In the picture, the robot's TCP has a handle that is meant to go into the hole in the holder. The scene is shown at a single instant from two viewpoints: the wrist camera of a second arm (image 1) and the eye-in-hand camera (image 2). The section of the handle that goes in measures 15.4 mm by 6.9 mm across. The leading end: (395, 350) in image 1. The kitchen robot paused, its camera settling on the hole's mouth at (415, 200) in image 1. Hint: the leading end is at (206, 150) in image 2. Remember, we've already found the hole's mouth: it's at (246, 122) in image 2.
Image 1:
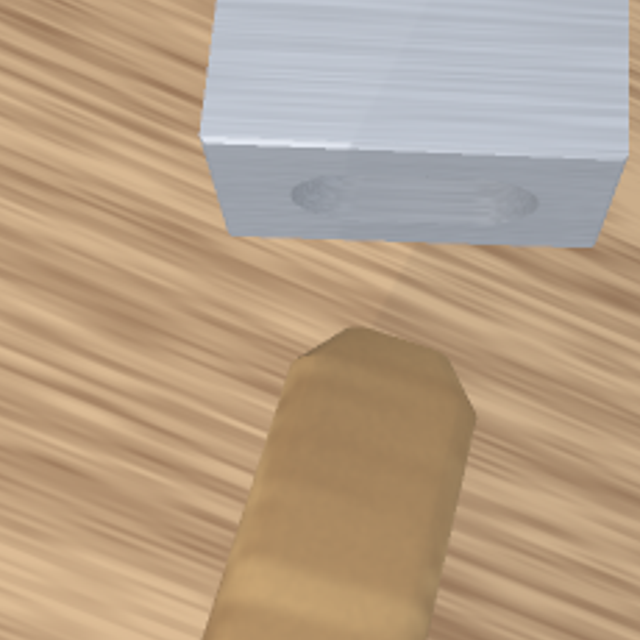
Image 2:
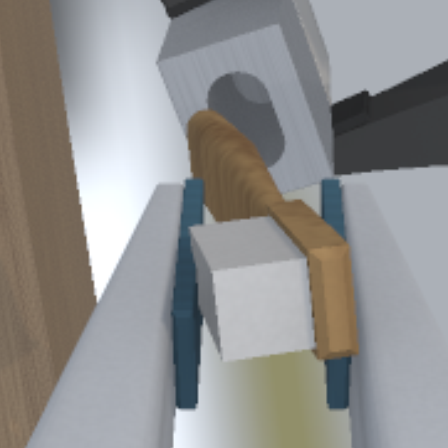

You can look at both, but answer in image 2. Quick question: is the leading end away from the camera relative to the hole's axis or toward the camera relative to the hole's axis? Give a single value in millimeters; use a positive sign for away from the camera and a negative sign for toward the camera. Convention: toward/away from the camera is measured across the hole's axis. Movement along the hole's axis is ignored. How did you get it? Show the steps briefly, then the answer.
Image 2: leading end at (206, 150), hole at (246, 122)
Image 1: leading end at (395, 350), hole at (415, 200)
Let g be the gap along the axis, d the offset away from image 2's camera, and s the offset to the right in image 2
s ≈ -6.1 mm
In image 2 it looks 5.8 mm out along the axis: 0.37 g + 0.93 d + 0.03 s = 5.8
In image 1 it looks 12.0 mm out along the axis: 0.95 g + 0.15 d - 0.28 s = 12.0
Solving: g = 10.5 mm, d = 2.3 mm
Final answer: 2.3

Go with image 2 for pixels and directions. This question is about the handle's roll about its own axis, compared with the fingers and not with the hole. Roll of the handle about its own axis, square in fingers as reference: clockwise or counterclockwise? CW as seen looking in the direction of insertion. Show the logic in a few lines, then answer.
Across its leading end, its midline runs from (194, 152) to (218, 149)
Square in the fingers, that would run from (194, 150) to (218, 150)
So it's rolled about 6° counterclockwise
Final answer: counterclockwise

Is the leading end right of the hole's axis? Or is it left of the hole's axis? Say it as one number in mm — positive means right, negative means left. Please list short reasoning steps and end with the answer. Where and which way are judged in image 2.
Leading end at (206, 150), hole at (246, 122)
Gap along the axis ≈ 10.5 mm
Pushed straight in, it lands at (211, 128)
Its miss has a component of 33.9 px left
Scale that way ≈ 5.54 px/mm
Offset = 33.9 / 5.54 = 6.1 mm
Final answer: -6.1

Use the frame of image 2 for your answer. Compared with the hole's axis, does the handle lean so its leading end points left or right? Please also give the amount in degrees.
9° left

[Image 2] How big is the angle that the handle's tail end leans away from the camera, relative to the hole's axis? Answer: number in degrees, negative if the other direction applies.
-17

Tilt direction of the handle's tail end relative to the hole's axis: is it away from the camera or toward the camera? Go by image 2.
toward

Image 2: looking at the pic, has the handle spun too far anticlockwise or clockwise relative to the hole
clockwise

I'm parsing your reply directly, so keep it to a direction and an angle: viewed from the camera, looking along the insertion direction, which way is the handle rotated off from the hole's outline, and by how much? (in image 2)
clockwise 14°
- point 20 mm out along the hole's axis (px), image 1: (400, 456)
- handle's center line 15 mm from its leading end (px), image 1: (347, 527)
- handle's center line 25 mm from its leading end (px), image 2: (225, 173)
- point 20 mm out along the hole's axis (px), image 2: (240, 166)
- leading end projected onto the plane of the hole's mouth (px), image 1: (403, 225)
